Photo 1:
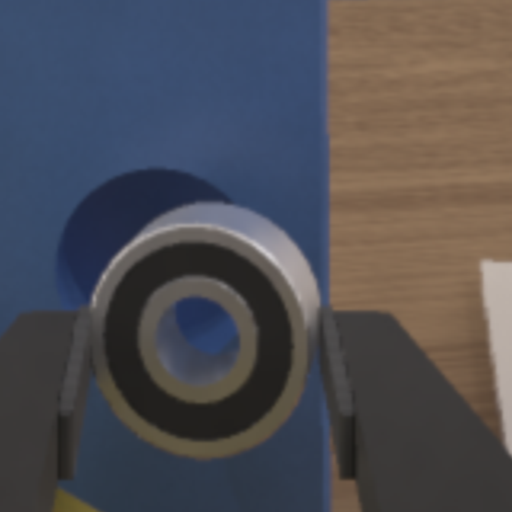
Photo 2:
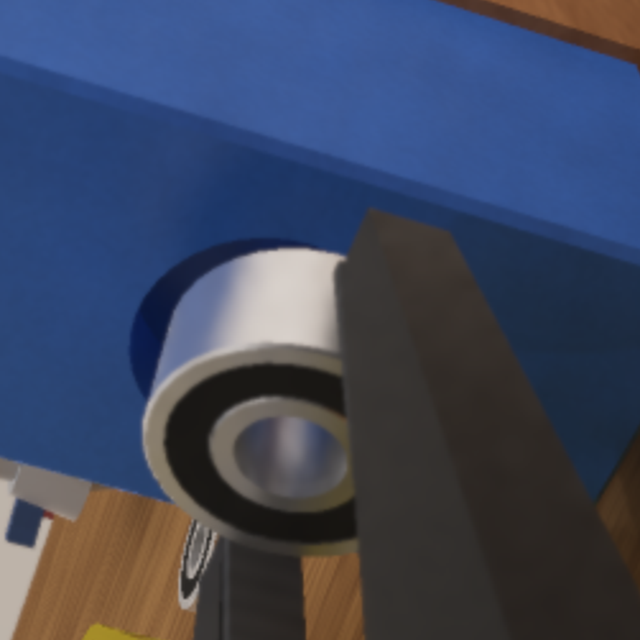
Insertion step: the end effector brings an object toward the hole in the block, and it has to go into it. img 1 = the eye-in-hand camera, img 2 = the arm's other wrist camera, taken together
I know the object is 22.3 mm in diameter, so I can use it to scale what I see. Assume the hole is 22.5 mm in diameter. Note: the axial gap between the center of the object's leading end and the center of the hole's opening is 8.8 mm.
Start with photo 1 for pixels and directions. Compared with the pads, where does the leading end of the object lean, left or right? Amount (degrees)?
10° right
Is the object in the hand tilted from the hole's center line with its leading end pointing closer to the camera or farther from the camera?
farther
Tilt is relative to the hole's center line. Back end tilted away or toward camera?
toward
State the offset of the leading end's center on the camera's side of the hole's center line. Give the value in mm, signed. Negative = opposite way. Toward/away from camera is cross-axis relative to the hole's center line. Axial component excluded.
-1.1
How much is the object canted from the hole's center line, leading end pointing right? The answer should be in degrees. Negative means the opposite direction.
10
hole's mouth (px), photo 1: [157, 269]
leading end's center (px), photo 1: [214, 312]
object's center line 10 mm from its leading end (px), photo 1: [198, 339]
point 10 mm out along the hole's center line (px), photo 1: [154, 304]
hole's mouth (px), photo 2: [262, 351]
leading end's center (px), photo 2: [307, 360]
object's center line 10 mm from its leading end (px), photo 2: [290, 453]
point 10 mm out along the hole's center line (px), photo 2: [265, 426]
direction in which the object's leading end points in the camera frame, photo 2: [0.18, -0.61, 0.78]
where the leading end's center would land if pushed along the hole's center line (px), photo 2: [303, 296]
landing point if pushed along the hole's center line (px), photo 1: [214, 281]
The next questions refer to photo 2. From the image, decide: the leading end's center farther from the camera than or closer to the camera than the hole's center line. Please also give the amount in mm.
5.3 mm closer
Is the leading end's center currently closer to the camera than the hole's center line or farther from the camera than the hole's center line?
closer
